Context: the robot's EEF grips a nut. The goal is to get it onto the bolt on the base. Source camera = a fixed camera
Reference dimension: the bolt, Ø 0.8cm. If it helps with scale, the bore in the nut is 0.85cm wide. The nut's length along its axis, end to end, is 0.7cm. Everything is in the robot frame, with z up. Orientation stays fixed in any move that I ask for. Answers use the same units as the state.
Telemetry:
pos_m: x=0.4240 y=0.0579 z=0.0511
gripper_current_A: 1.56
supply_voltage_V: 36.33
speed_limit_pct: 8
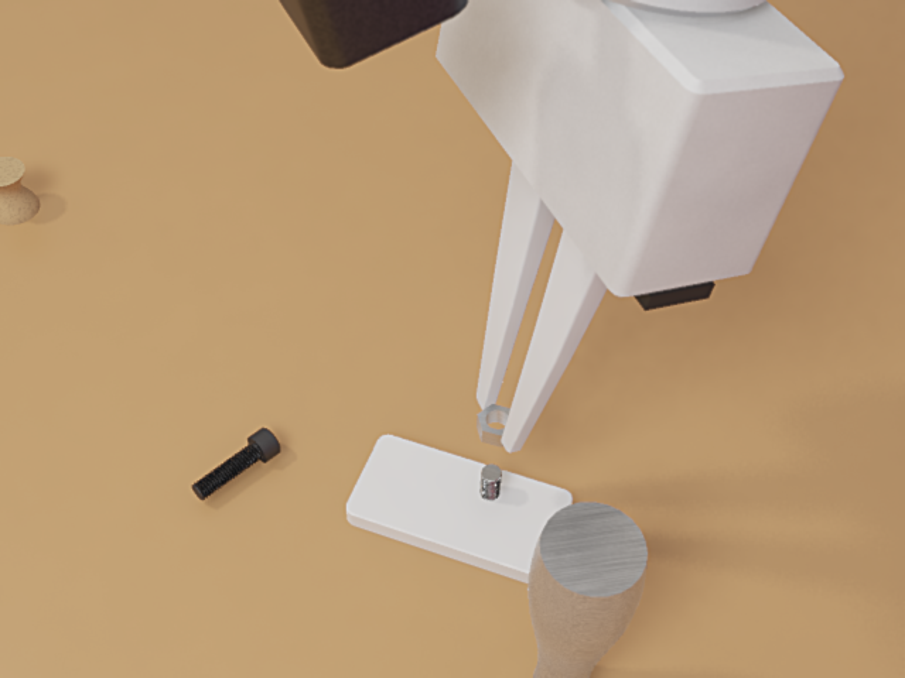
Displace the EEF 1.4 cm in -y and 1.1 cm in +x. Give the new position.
x=0.4350 y=0.0439 z=0.0511
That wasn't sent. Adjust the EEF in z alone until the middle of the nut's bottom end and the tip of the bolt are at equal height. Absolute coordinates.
x=0.4240 y=0.0579 z=0.0264
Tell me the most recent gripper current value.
1.56 A
